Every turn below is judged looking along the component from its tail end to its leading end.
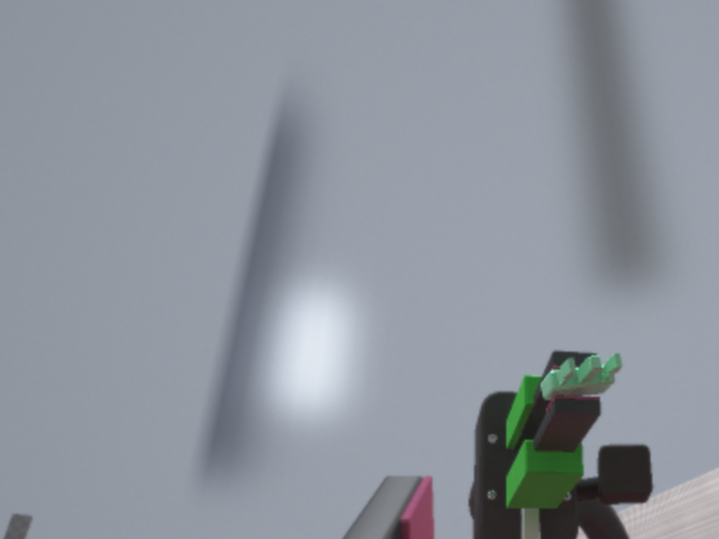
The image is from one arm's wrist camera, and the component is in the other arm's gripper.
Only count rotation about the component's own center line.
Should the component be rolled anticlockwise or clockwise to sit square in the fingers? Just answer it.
anticlockwise
